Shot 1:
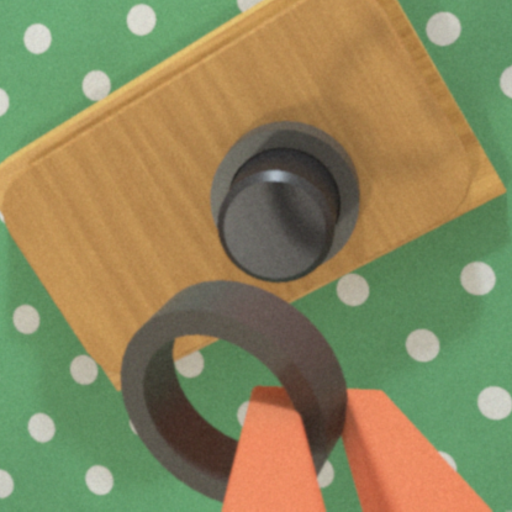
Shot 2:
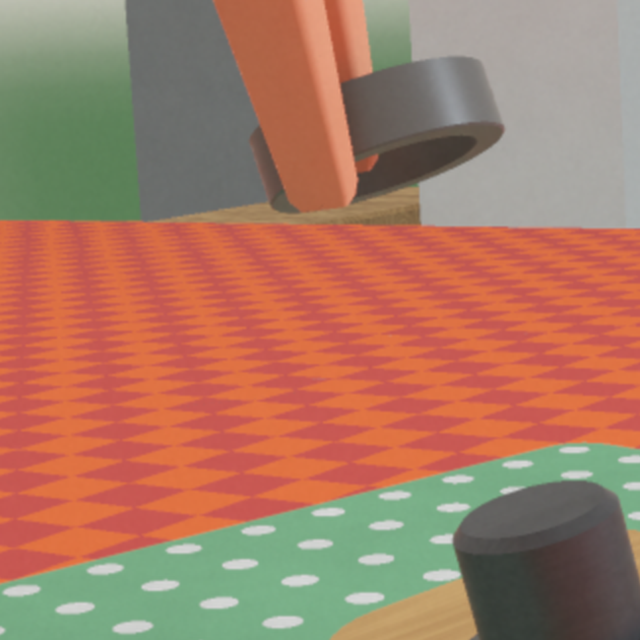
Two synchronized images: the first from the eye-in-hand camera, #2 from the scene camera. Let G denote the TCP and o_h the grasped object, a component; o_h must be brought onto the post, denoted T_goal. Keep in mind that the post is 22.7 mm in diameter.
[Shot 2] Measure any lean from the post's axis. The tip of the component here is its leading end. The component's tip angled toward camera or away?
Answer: toward

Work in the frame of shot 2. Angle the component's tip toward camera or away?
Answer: away

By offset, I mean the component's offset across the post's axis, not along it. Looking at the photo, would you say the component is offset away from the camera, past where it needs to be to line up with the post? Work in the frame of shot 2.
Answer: Yes

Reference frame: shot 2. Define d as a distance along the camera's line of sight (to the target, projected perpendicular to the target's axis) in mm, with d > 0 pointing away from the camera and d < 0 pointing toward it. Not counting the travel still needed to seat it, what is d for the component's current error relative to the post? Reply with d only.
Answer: 0.9

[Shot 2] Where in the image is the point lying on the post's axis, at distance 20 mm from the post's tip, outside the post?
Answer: x=493, y=365

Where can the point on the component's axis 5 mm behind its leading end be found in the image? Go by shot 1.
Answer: x=230, y=396

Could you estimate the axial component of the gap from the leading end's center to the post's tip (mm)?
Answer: 47.9 mm

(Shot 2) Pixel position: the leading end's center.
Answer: x=388, y=170

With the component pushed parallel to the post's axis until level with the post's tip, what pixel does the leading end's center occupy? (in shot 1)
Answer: x=278, y=262

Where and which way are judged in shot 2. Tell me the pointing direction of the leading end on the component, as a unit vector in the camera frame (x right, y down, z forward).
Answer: [0.31, 0.94, -0.13]

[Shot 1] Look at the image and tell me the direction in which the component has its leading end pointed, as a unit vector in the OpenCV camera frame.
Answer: [0.45, -0.35, 0.82]

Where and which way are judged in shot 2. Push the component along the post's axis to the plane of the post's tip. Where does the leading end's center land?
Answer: x=483, y=519

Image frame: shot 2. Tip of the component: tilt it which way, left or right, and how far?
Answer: 3° to the left

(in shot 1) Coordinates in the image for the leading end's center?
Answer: x=245, y=376

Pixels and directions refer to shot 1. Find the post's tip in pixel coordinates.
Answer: x=274, y=230

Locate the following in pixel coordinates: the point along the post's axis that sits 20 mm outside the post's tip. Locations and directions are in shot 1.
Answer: x=262, y=266

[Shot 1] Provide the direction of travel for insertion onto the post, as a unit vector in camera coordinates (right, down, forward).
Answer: [0.17, -0.23, 0.96]

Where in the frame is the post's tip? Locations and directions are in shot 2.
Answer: x=532, y=508

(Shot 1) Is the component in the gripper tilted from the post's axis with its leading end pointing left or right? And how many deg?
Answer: right, 14°

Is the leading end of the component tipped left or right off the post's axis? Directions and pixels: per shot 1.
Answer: right
